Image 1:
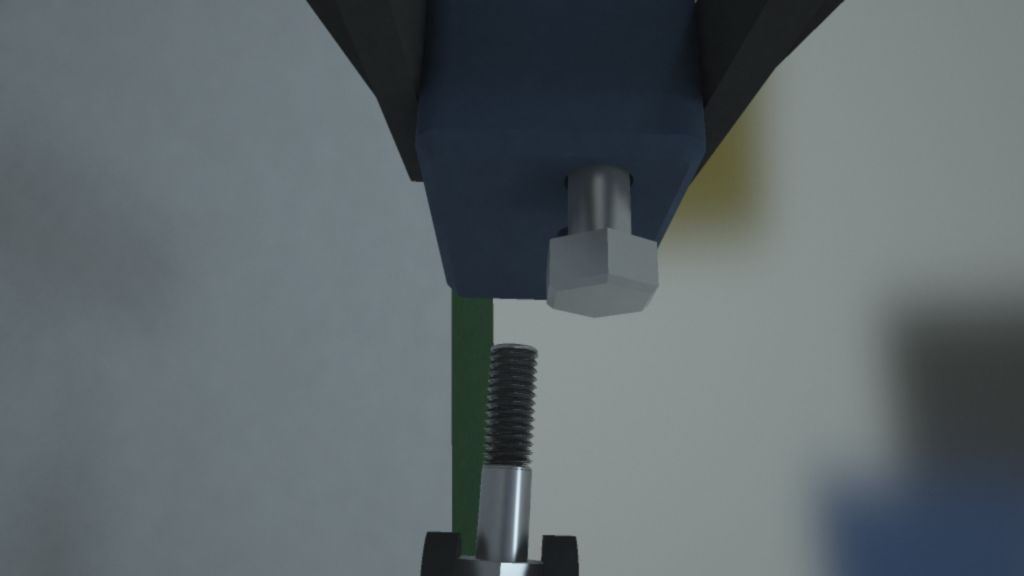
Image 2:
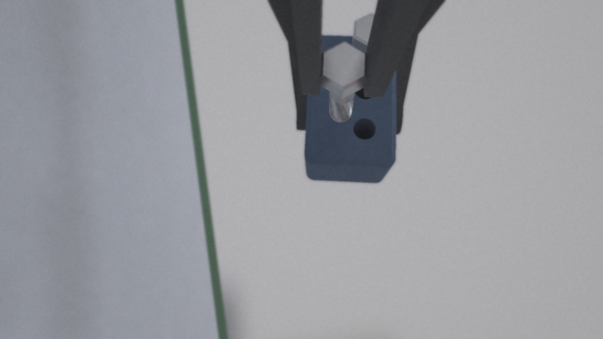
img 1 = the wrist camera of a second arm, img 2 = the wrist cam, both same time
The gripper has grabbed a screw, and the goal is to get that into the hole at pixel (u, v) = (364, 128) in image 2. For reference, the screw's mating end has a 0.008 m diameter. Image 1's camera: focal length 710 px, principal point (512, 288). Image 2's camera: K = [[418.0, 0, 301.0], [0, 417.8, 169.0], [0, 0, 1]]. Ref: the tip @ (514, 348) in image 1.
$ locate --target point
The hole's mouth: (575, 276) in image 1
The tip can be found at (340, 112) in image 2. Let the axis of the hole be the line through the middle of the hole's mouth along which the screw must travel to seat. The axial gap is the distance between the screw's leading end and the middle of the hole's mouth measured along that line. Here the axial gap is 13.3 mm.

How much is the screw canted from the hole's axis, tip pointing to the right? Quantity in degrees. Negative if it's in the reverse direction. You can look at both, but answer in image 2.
1

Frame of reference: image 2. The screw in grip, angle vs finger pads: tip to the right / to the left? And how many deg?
Right, 2 deg

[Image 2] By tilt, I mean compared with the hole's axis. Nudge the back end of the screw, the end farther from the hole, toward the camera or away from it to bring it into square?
Away from it

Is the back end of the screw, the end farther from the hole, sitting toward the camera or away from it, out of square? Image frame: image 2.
Toward the camera

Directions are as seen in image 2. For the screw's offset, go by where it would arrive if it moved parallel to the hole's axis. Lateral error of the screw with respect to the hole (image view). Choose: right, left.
Left

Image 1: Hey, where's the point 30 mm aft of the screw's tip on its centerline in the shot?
(502, 544)

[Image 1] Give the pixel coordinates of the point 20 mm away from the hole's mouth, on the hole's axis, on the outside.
(575, 393)

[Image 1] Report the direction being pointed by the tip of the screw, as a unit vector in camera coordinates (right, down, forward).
[0.06, -0.95, 0.30]

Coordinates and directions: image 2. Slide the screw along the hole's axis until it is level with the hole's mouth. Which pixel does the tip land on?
(338, 125)

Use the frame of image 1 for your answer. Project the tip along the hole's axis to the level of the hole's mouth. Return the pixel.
(516, 272)
